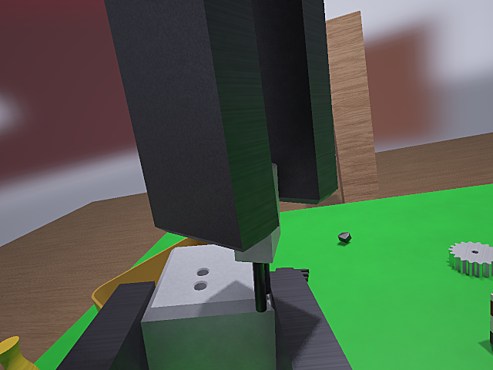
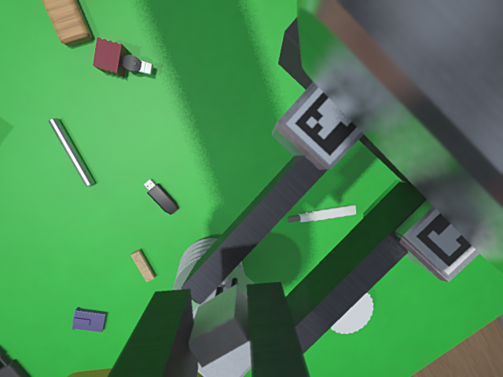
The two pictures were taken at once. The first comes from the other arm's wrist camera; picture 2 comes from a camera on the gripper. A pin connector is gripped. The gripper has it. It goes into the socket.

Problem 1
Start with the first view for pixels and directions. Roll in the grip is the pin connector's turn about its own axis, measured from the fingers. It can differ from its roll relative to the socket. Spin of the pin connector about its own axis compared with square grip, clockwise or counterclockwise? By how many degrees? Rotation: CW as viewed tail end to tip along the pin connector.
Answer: 28° counterclockwise

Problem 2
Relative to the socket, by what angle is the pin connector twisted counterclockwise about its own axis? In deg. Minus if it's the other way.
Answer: -17

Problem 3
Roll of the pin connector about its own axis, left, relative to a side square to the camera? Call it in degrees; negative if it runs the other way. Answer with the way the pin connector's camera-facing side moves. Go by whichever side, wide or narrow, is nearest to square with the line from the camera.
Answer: 12

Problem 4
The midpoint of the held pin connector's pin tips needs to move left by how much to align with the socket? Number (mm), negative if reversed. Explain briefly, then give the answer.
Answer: Tip at (263, 299), socket at (201, 278)
Gap along the axis ≈ 0.2 mm
Pushed straight in, it lands at (263, 300)
Its miss has a component of 60.1 px right
Scale that way ≈ 4.99 px/mm
Offset = 60.1 / 4.99 = 12.0 mm
Answer: 12.0

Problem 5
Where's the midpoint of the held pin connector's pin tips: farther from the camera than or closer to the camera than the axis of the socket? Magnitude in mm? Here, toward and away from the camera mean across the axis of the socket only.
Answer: 9.5 mm closer

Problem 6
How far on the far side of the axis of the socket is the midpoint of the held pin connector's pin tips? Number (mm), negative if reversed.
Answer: -9.5
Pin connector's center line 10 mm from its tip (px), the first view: (260, 250)
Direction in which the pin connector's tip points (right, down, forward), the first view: [0.07, 0.97, 0.22]
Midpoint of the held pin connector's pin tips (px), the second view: (227, 285)
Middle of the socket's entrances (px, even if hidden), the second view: (238, 335)
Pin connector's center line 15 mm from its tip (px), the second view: (222, 315)
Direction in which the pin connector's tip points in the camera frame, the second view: [-0.01, -0.10, 0.99]
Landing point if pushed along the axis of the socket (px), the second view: (227, 285)

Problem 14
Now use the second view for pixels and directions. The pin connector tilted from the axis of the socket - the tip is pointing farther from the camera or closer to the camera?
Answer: Closer

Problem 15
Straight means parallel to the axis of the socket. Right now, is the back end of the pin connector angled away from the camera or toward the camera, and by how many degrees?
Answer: Away from the camera, 2 degrees
